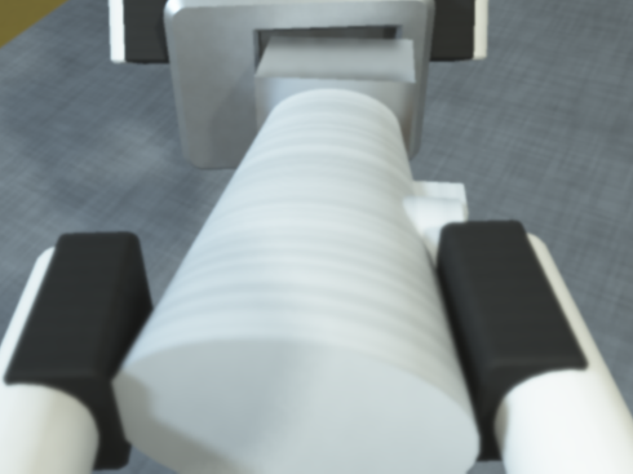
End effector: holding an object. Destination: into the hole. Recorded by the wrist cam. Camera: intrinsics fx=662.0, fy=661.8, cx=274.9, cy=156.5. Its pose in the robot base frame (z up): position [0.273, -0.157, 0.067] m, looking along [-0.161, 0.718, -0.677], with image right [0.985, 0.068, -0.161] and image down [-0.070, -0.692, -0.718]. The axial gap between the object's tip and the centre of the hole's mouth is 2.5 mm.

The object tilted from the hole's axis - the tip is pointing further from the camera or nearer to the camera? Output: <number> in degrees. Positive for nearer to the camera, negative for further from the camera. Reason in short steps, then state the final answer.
Tip at (340, 81)
50 mm back along its center line: (316, 232)
If it were straight, that would be at (369, 244)
The difference has a component of 17.4 px nearer to the camera
At about 5.29 px/mm, that's 17.4 / 5.29 = 3.3 mm
Its back end leans asin(3.3 / 50) = 4° that way, so its tip points further from the camera
Answer: -4
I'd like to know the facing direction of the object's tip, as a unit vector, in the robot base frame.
[0.05, 0.98, -0.21]
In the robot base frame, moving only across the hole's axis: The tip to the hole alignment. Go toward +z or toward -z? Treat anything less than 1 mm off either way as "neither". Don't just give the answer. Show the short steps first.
Move to the right ≈ -2.5 mm, along [0.99, 0.10, 0.03]
Move further from the camera ≈ -0.3 mm, along [0.04, -0.15, -0.99]
z: -2.5 × 0.03 + -0.3 × -0.99 = 0.2 mm
Answer: neither
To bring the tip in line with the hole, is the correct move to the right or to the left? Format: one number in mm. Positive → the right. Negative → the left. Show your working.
Tip at (340, 81), hole at (327, 76)
Gap along the axis ≈ 2.5 mm
Pushed straight in, it lands at (339, 75)
Its miss has a component of 12.1 px to the right
Scale that way ≈ 4.82 px/mm
Offset = 12.1 / 4.82 = 2.5 mm
Answer: -2.5
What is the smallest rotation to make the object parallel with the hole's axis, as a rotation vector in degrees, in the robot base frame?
[3, 2, 8]
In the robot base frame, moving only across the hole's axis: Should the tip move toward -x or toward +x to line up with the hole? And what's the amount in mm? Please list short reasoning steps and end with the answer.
Move to the right ≈ -2.5 mm, along [0.99, 0.10, 0.03]
Move further from the camera ≈ -0.3 mm, along [0.04, -0.15, -0.99]
x: -2.5 × 0.99 + -0.3 × 0.04 = -2.5 mm
Answer: -x, 2.5 mm
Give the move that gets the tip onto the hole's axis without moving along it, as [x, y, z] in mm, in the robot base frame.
[-2.5, -0.2, 0.2]
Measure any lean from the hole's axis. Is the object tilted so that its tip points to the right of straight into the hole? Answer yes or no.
yes
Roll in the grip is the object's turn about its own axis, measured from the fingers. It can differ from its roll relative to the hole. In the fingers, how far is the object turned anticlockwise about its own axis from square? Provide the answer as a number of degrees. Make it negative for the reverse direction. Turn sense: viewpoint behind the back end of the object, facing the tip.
0
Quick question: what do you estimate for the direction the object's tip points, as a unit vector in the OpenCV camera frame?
[0.15, -0.53, 0.84]
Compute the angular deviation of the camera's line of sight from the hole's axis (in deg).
28°
